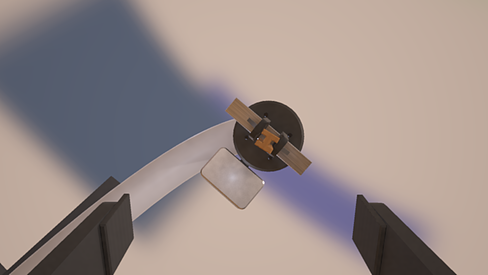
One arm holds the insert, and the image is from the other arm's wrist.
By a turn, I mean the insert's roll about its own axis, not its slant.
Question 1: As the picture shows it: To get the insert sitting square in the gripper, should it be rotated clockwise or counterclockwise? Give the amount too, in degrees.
Clockwise, 9 degrees
